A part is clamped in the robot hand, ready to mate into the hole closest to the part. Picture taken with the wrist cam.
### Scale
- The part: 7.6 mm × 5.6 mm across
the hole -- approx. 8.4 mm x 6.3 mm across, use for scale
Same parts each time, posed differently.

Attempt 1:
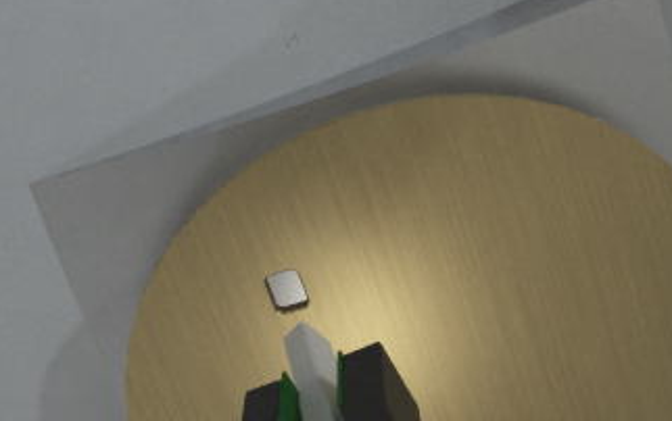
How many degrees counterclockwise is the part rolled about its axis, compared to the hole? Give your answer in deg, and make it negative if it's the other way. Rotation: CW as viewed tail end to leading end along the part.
+26

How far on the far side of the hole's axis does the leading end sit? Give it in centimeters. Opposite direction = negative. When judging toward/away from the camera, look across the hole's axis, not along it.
+0.51

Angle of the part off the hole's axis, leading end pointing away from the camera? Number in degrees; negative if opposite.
+5

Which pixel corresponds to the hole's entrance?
(287, 292)

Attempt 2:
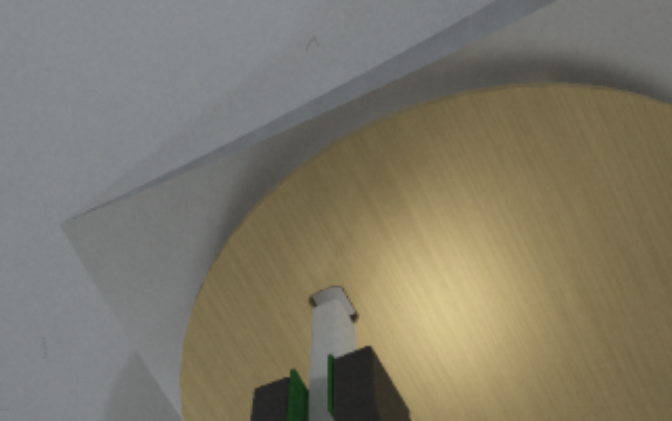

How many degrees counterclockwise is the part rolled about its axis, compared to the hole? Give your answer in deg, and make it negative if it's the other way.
0

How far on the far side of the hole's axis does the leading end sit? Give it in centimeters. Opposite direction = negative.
0.00

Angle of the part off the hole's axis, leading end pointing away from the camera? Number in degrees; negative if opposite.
0

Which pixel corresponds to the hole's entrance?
(333, 308)

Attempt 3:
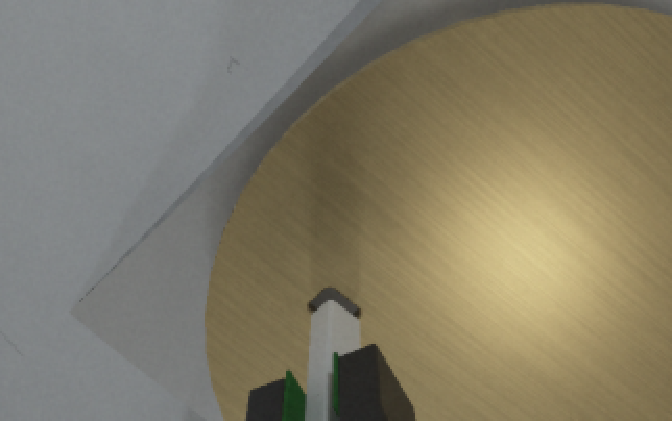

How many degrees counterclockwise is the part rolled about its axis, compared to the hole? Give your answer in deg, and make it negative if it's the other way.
0

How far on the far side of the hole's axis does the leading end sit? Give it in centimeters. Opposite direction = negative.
+0.03

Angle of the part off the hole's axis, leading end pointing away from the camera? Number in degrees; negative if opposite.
0

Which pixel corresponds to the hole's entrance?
(334, 310)

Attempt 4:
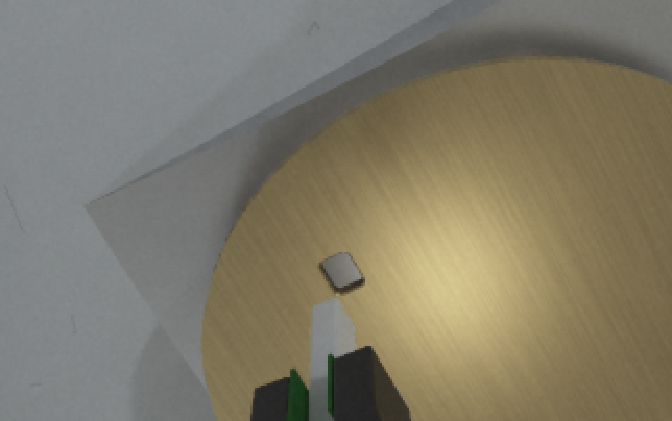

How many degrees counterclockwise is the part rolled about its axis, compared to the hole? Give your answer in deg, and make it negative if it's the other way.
-2

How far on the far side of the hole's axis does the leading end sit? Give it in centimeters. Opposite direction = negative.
-0.08

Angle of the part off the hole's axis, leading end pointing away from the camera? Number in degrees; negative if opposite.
0

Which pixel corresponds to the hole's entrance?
(342, 274)
